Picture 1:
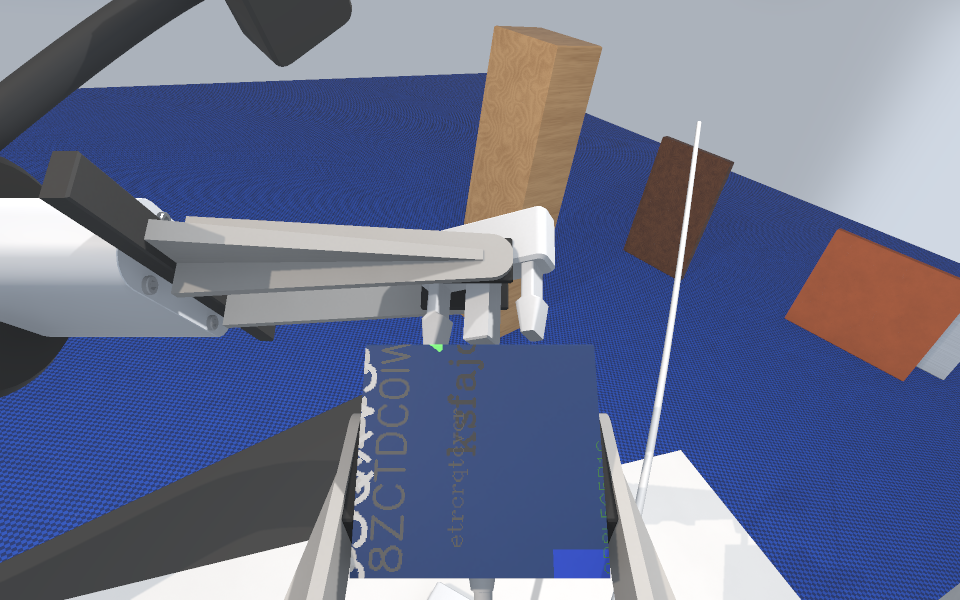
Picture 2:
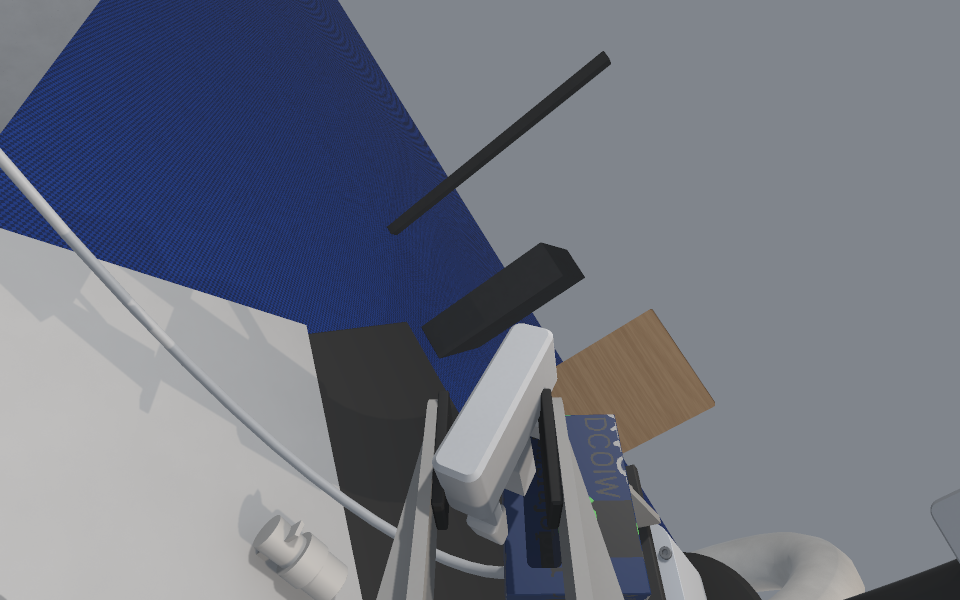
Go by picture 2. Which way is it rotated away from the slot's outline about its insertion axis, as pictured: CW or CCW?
CW

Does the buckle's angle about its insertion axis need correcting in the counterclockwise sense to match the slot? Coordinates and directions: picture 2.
Yes.

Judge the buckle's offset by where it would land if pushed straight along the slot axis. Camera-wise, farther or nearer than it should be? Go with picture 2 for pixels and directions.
Nearer

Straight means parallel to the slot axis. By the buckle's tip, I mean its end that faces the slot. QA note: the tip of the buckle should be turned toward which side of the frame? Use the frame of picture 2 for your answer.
Left

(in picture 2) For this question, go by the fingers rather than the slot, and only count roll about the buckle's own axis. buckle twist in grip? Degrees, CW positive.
+27°

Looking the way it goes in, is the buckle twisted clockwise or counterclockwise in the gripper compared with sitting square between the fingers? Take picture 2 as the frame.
It's twisted clockwise in the gripper.

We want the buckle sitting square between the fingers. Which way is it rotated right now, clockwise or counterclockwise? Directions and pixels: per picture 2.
Right now it's rotated clockwise, by 27°.

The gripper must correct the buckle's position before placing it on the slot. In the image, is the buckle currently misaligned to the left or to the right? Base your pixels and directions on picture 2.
To the left

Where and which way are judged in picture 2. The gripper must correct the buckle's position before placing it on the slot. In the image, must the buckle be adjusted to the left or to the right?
To the right
